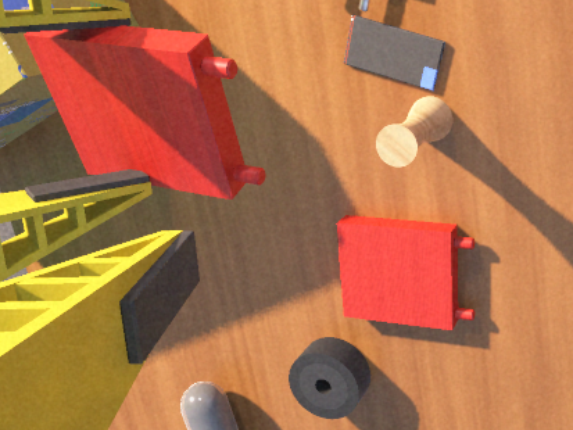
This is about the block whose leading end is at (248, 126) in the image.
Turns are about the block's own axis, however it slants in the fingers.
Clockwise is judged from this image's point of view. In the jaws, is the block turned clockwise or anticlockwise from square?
anticlockwise
